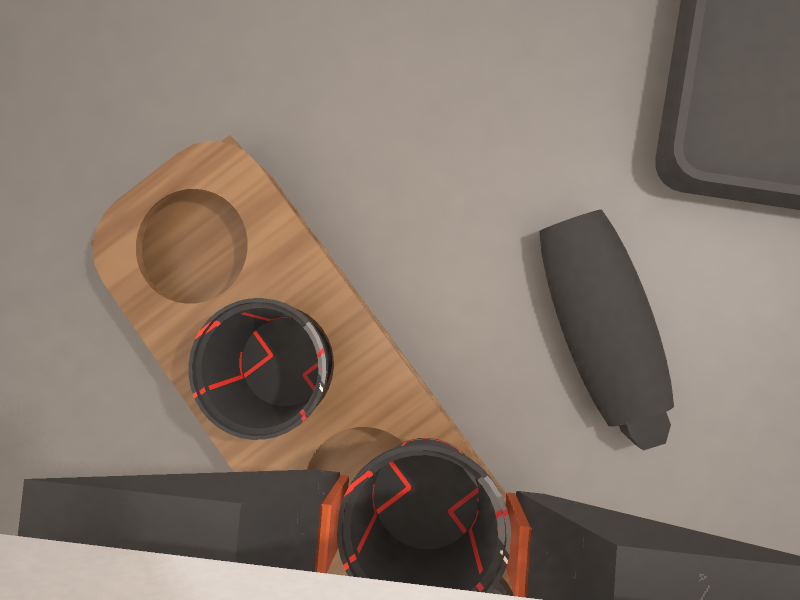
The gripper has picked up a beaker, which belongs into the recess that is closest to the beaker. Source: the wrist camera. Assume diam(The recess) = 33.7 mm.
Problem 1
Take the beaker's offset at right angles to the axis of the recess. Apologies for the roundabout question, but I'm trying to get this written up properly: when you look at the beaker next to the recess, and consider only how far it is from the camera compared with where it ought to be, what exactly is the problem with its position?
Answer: It's too close to the camera
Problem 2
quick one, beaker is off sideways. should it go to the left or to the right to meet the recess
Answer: to the left
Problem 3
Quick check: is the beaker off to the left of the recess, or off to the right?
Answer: It's off to the right.
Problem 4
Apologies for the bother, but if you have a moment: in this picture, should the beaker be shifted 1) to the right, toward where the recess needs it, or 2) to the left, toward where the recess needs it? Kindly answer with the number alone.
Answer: 2
